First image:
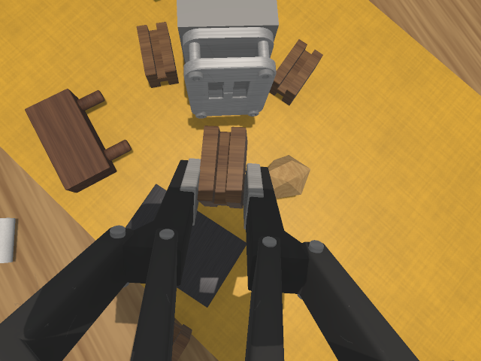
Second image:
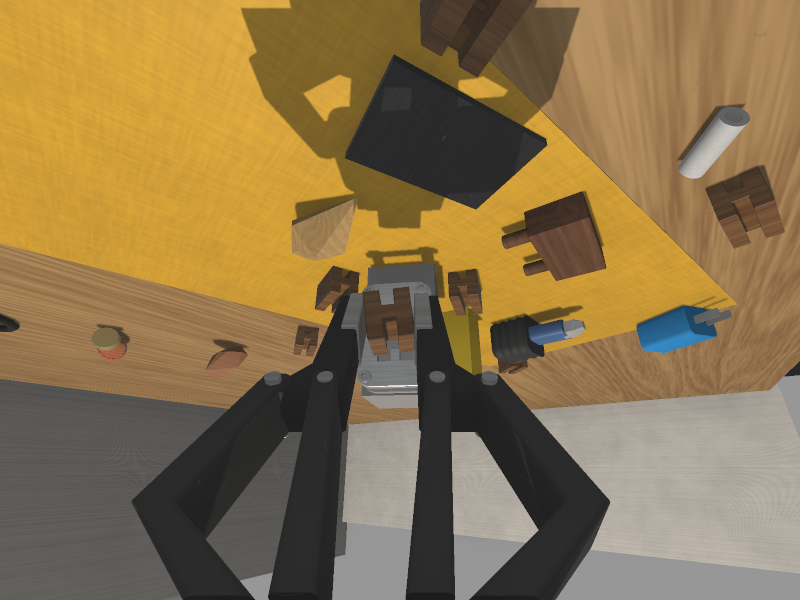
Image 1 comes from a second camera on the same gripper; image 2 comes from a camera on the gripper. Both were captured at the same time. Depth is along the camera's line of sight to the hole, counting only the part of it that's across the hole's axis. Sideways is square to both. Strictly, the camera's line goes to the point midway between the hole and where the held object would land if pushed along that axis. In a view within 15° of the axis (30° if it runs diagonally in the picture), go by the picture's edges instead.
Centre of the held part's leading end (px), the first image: (227, 133)
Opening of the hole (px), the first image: (228, 90)
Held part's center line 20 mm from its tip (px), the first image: (223, 173)
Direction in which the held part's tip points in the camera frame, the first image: [0.07, -0.97, 0.22]
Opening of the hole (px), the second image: (395, 342)
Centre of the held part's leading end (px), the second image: (391, 334)
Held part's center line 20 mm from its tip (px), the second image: (389, 321)
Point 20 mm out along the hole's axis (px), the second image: (388, 330)
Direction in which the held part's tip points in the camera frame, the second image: [0.00, 0.35, 0.94]
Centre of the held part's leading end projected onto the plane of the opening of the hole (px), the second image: (398, 348)
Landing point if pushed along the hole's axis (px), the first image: (224, 87)

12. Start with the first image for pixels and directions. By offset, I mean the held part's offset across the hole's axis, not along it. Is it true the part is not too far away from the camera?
Yes

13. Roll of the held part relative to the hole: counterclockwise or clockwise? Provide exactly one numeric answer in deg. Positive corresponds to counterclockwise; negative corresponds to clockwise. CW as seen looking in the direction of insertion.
7.2

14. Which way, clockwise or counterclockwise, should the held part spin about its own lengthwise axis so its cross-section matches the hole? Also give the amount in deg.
Clockwise, 7.2 deg

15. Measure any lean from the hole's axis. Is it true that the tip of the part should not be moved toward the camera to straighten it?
No

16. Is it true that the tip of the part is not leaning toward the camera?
Yes

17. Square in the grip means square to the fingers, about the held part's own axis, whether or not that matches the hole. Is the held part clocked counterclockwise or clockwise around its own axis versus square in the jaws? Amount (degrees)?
Counterclockwise, 7.2 deg

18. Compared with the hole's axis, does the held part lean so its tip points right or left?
Right

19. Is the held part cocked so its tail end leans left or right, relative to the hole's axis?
Left
